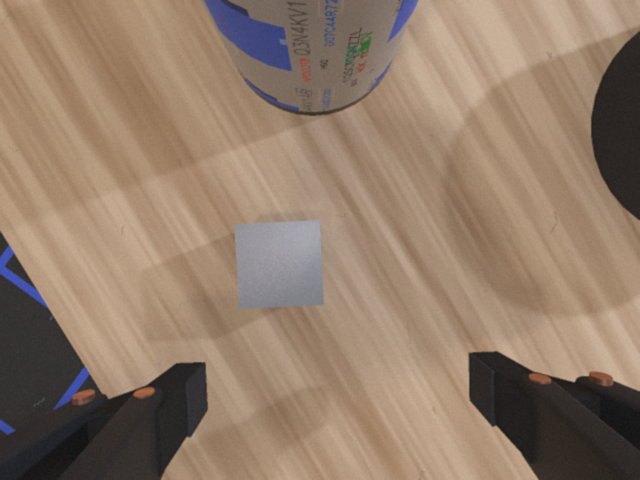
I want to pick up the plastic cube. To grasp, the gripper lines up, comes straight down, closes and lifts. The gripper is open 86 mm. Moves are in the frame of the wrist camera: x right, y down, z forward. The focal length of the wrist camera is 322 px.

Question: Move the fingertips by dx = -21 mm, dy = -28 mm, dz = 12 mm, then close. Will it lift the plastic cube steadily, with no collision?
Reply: Yes
